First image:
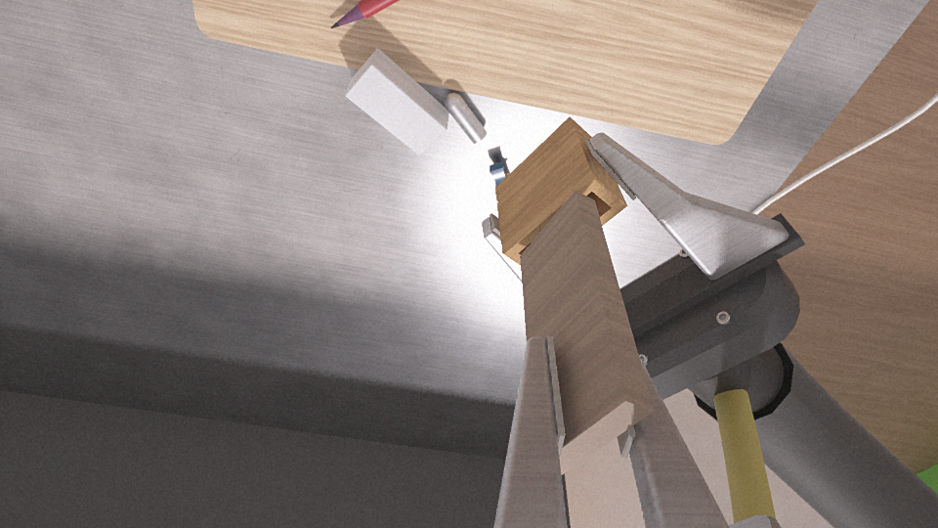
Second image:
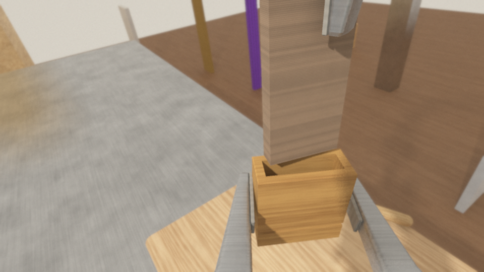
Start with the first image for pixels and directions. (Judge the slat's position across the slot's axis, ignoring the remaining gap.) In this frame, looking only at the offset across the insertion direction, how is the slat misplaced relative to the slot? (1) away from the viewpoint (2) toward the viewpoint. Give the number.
2

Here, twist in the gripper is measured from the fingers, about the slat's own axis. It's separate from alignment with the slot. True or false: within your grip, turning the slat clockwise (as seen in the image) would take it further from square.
True

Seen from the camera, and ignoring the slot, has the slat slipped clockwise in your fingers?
Yes

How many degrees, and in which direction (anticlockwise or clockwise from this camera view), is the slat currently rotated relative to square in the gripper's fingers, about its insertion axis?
30.0°, clockwise

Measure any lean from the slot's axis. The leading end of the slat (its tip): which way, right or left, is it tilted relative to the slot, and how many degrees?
Right, 2.8°

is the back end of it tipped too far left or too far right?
left

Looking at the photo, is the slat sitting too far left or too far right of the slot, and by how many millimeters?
Too far left, 2.0 mm

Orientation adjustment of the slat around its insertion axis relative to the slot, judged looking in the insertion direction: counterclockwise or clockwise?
clockwise

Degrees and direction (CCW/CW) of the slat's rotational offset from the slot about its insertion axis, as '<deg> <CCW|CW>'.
11.5 CCW
